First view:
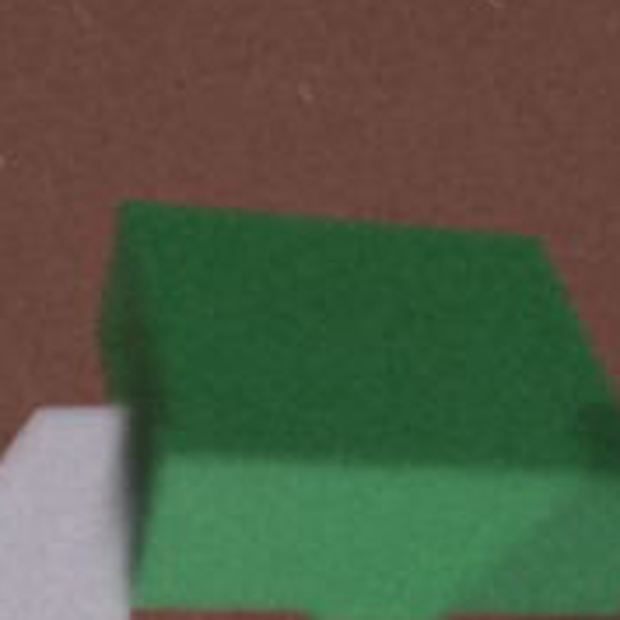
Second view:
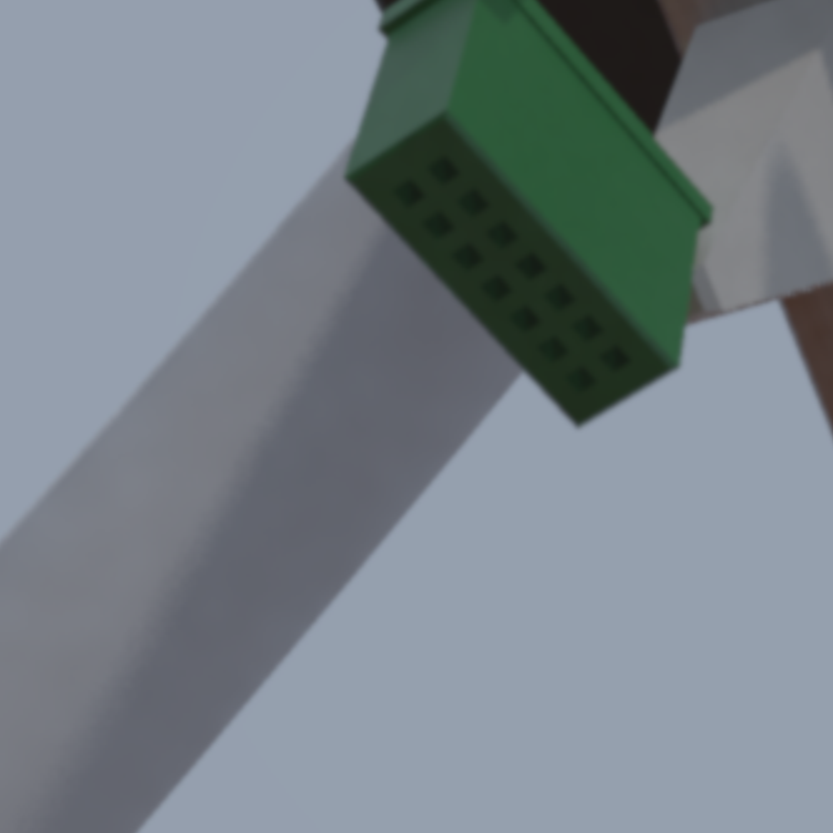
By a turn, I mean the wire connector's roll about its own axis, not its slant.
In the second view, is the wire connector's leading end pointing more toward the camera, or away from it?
Toward

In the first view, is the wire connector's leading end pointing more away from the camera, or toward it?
Away

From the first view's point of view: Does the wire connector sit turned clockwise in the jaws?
Yes

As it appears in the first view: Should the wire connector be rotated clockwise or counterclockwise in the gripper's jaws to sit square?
Counterclockwise

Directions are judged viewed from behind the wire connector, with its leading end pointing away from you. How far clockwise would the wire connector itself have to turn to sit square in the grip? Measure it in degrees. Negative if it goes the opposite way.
-15
